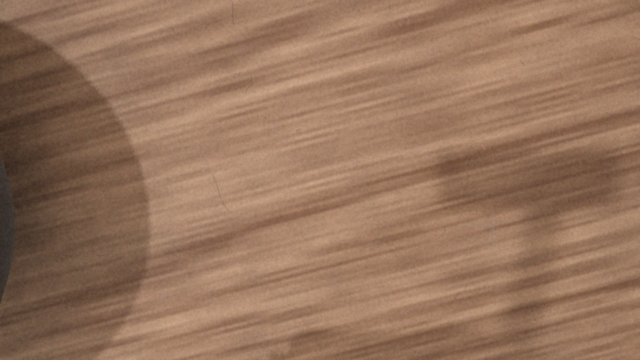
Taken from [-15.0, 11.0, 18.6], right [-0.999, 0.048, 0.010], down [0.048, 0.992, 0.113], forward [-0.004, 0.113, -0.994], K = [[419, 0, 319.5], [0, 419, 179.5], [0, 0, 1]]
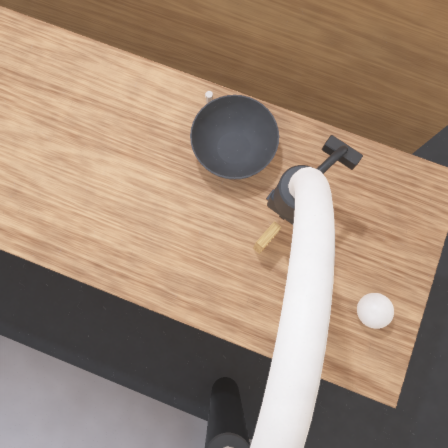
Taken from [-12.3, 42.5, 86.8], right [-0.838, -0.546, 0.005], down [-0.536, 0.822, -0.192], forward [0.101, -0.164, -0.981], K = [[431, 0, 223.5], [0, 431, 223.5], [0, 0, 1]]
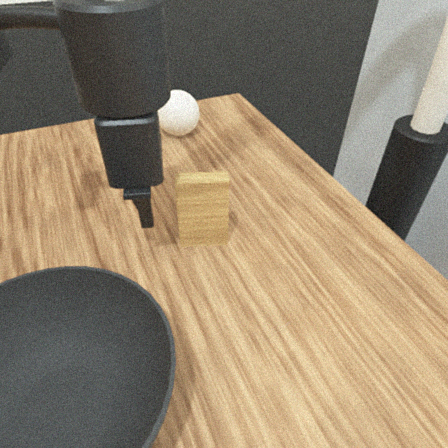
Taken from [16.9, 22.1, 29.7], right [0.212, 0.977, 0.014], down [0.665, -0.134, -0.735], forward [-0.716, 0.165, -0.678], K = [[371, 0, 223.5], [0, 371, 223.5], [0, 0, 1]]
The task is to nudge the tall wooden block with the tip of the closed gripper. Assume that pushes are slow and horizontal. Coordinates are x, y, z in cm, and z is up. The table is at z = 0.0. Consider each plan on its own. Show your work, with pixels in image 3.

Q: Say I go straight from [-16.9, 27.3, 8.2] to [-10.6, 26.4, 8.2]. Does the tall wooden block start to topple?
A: Center of mass: [202, 211]
Path: [201, 155] to [202, 191]
The push is 8.2 cm up, and the edge of the base is 0.9 cm past the center of mass.
Tipping takes table friction over about 0.1, and most tables have more.
Answer: Yes.

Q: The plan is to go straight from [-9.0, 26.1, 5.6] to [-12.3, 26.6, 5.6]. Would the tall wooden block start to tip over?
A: Center of mass: [202, 211]
Path: [203, 223] to [202, 201]
The push is 5.6 cm up, and the edge of the base is 0.9 cm past the center of mass.
Tipping takes table friction over about 0.2, and most tables have more.
Answer: Yes

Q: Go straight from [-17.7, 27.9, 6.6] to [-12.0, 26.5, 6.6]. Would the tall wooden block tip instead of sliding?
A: Center of mass: [202, 211]
Path: [205, 162] to [201, 195]
The push is 6.6 cm up, and the edge of the base is 0.9 cm past the center of mass.
Tipping takes table friction over about 0.1, and most tables have more.
Answer: Yes
